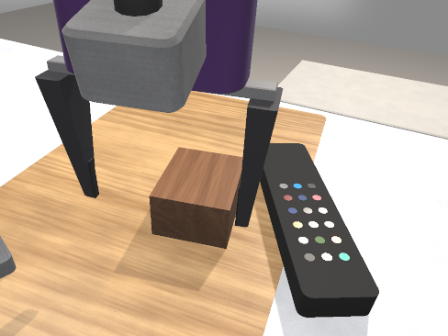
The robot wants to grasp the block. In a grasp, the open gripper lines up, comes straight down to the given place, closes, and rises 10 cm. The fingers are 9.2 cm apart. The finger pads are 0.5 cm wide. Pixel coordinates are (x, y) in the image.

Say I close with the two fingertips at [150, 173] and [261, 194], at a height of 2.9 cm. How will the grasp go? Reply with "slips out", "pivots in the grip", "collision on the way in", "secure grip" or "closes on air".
secure grip
